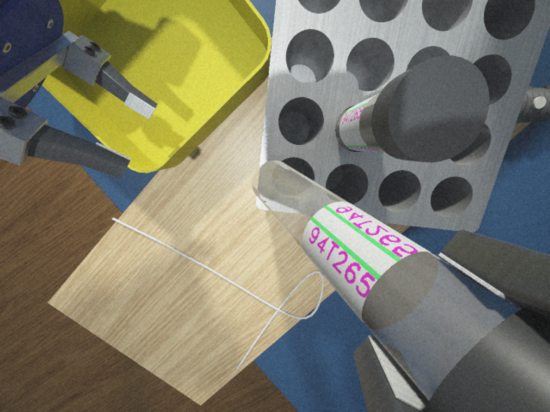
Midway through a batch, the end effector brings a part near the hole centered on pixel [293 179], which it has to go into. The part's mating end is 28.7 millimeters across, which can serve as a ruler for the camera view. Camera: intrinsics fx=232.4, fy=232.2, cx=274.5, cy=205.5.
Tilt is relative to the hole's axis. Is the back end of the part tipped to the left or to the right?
right

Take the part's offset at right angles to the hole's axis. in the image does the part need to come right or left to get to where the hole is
right

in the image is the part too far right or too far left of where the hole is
too far left

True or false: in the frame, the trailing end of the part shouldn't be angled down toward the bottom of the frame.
True

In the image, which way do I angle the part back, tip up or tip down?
Tip down
